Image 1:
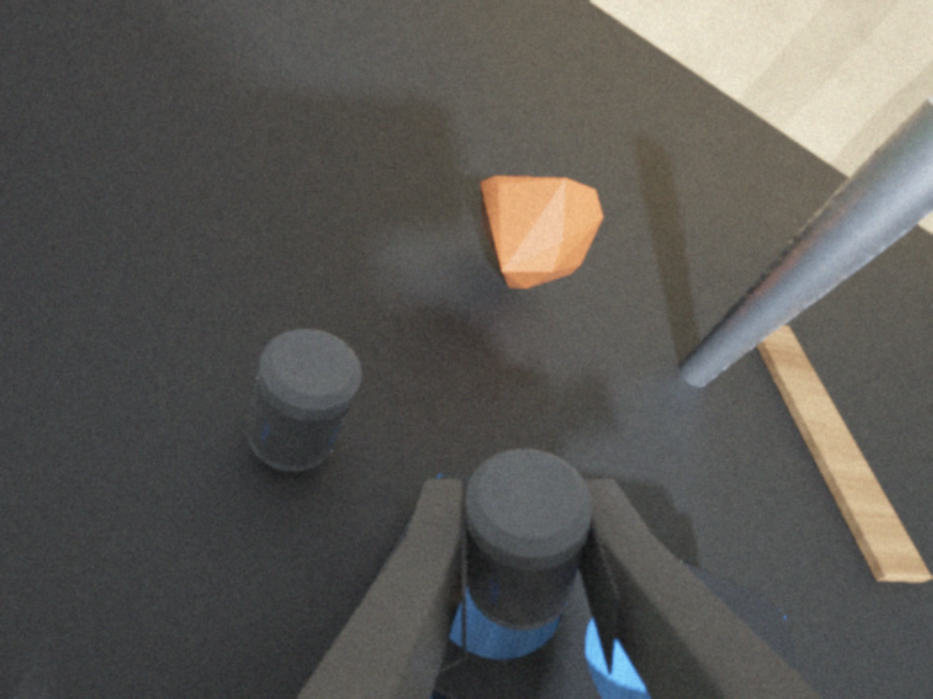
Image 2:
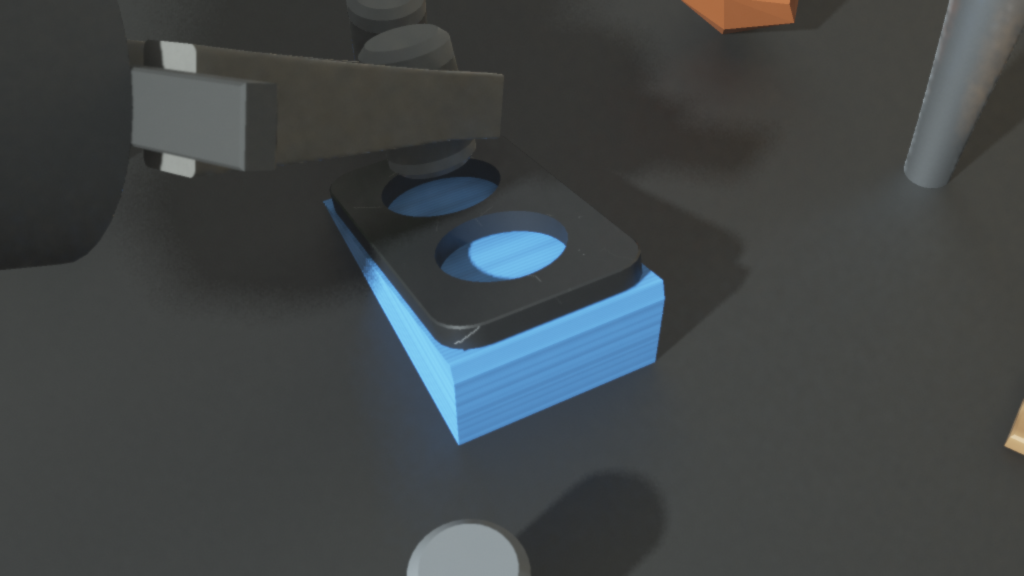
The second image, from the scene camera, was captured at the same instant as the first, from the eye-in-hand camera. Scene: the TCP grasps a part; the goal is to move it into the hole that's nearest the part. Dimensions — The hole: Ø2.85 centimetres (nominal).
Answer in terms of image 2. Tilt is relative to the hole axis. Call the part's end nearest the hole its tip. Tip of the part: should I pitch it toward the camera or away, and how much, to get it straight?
Away, 3°
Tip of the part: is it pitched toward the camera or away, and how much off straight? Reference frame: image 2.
Toward, 3°
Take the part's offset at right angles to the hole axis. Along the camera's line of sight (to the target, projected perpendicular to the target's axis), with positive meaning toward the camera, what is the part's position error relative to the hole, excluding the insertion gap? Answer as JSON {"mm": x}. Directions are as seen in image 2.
{"mm": 4.4}
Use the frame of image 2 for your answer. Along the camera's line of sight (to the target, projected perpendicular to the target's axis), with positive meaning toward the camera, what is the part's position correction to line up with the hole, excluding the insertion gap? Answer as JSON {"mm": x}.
{"mm": -4.4}
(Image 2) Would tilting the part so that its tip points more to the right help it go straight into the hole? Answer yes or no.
no
